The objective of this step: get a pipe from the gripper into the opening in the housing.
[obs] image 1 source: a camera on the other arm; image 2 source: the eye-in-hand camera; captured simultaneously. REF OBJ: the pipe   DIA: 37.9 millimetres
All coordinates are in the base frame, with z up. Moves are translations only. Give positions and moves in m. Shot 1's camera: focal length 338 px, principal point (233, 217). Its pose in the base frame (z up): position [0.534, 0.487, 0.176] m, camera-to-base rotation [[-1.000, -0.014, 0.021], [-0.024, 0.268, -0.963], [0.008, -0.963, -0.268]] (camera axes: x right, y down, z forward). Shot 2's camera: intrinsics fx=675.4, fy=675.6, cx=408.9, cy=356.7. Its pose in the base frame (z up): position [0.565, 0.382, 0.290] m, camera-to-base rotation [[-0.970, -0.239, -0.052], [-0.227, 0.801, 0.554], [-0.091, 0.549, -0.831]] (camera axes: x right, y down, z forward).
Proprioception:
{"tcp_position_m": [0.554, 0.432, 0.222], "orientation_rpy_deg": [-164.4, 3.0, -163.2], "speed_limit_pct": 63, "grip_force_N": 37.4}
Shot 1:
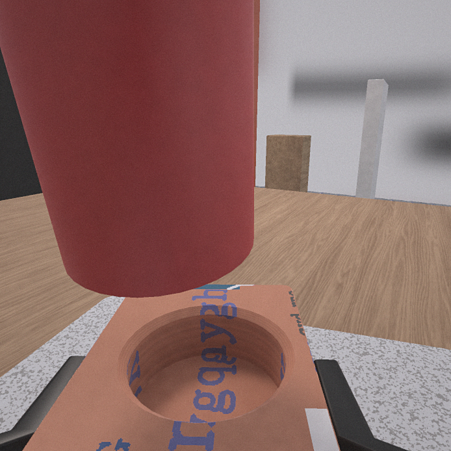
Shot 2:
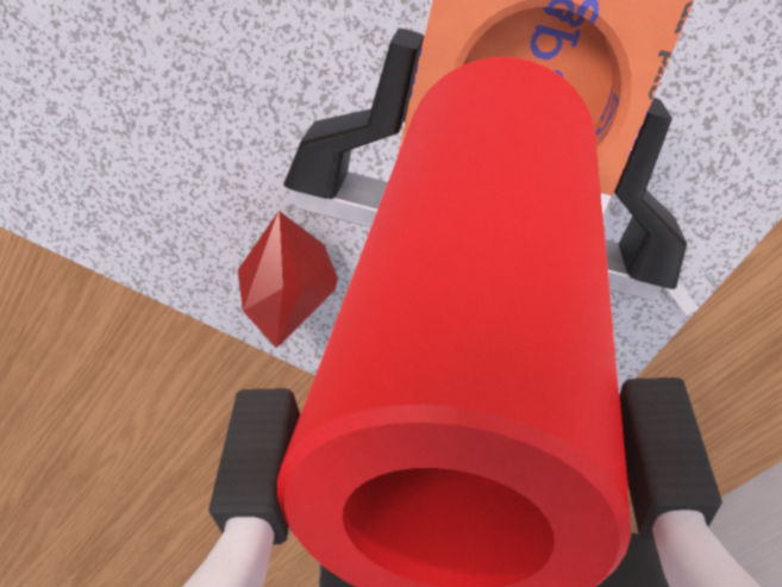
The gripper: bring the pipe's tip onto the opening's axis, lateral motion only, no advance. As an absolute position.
[0.546, 0.426, 0.222]

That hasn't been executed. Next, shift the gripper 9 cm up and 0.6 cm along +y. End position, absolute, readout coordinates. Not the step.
[0.554, 0.438, 0.312]
